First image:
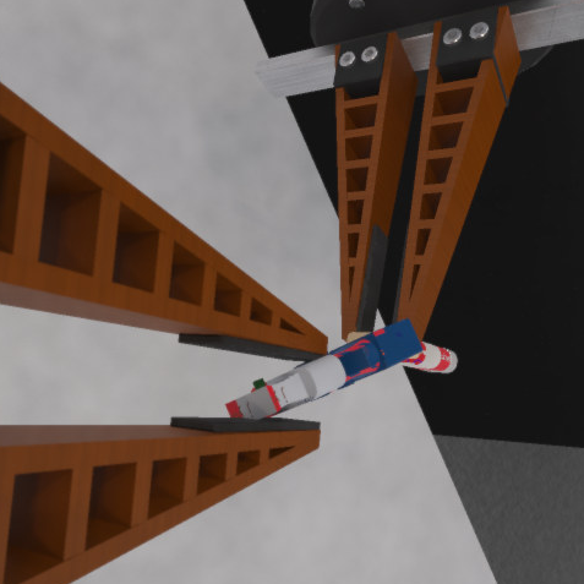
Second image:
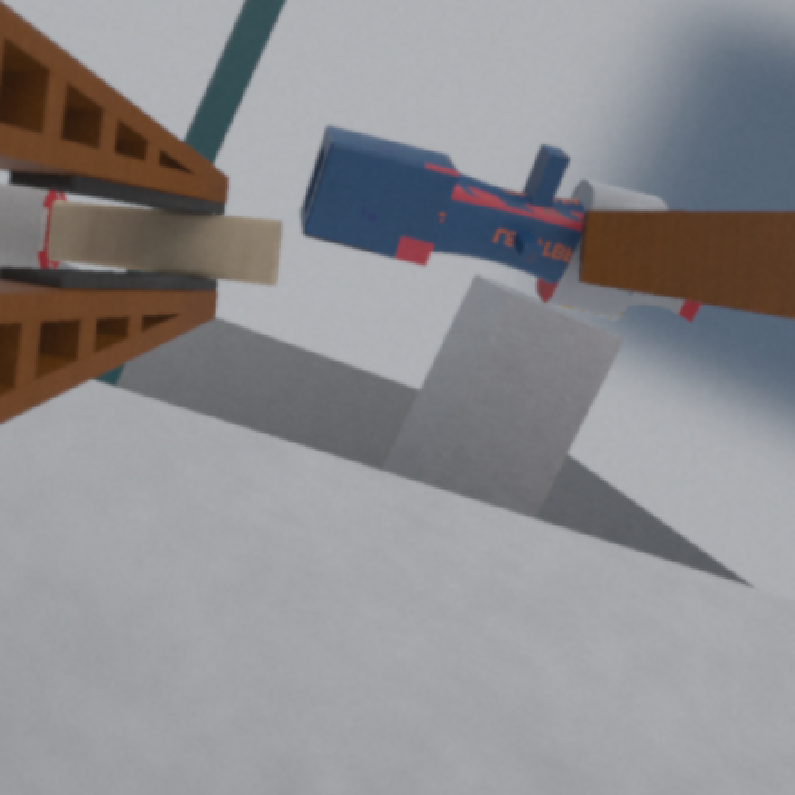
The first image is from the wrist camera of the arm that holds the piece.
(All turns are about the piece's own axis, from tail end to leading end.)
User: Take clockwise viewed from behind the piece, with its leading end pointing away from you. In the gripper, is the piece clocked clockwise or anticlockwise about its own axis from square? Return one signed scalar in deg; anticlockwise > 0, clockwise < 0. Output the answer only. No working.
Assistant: 21
